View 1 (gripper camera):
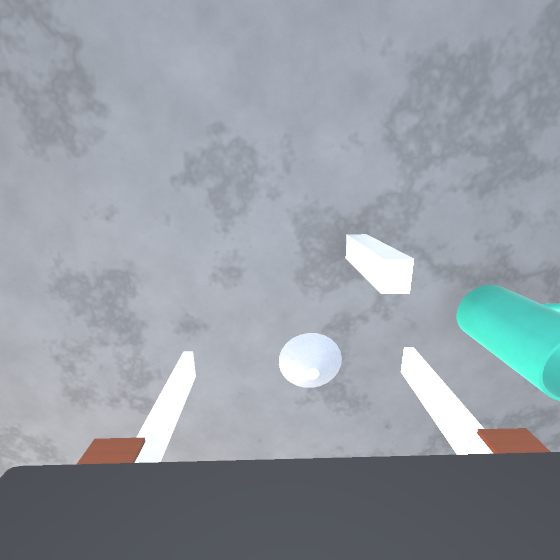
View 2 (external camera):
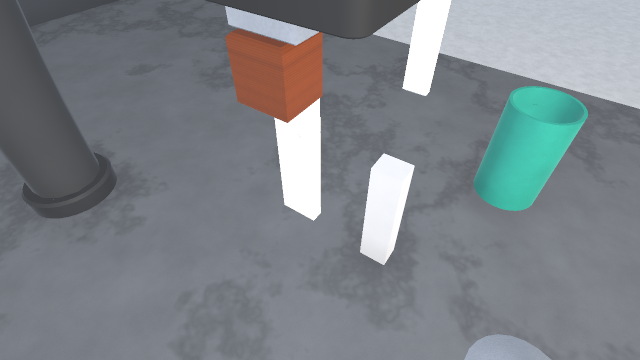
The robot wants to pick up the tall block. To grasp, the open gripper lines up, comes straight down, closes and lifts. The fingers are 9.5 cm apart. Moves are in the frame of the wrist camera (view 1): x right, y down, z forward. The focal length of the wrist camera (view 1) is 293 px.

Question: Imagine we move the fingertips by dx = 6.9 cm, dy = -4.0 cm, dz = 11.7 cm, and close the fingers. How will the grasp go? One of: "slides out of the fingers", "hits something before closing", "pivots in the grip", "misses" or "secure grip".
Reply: secure grip
